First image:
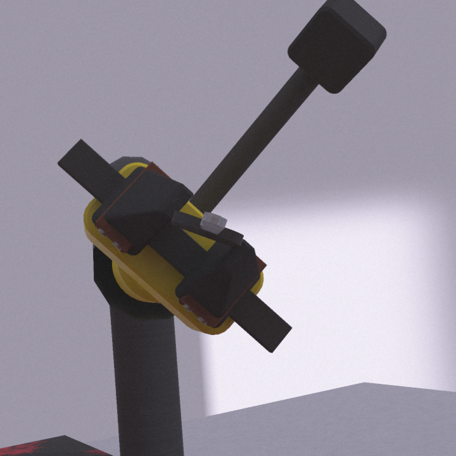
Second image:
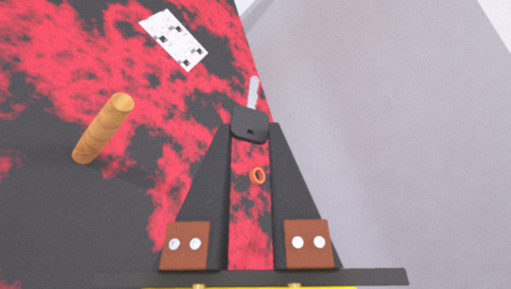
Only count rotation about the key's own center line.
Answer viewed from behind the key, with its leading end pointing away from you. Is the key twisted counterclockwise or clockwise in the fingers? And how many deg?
Clockwise, 22 deg

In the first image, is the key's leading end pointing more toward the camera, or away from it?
Toward

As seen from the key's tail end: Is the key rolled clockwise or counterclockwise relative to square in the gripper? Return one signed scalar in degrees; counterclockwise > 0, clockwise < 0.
-22
